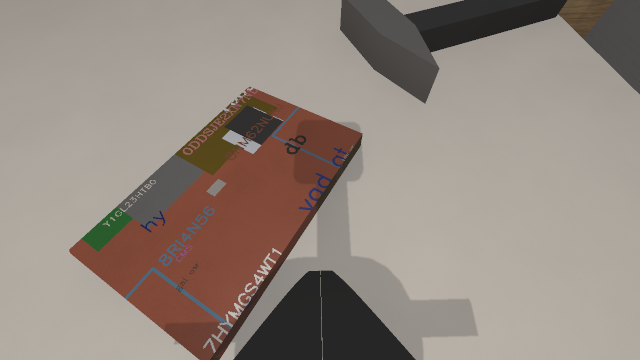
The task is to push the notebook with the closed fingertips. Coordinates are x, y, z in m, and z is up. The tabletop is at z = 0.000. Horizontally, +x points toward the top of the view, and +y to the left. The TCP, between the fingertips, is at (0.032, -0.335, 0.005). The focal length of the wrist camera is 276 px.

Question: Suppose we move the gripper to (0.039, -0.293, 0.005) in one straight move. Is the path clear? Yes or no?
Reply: No

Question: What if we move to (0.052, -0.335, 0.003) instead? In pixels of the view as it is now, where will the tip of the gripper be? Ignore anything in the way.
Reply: (322, 233)

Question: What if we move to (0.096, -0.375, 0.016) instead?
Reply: (396, 144)

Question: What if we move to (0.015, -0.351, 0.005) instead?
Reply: (360, 317)

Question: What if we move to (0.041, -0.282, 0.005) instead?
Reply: (206, 253)
